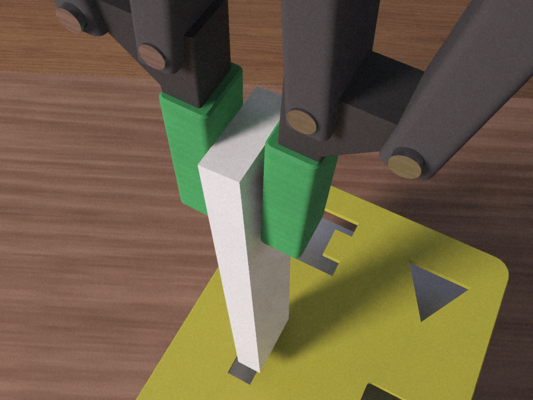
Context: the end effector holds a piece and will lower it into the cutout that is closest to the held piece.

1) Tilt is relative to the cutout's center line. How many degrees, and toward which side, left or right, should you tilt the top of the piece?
2 degrees, right

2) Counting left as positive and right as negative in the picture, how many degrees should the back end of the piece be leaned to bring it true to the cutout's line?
-2°

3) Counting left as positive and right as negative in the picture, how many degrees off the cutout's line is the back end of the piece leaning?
2°

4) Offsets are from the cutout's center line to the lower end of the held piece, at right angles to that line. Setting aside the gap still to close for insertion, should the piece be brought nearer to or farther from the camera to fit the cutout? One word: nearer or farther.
nearer

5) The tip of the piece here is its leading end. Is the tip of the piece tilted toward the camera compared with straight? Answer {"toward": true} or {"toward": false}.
{"toward": true}

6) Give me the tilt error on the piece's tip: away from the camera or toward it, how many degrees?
Toward the camera, 3°

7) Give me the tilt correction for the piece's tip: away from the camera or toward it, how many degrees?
Away from the camera, 3°

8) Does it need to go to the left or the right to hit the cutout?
left

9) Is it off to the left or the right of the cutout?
right
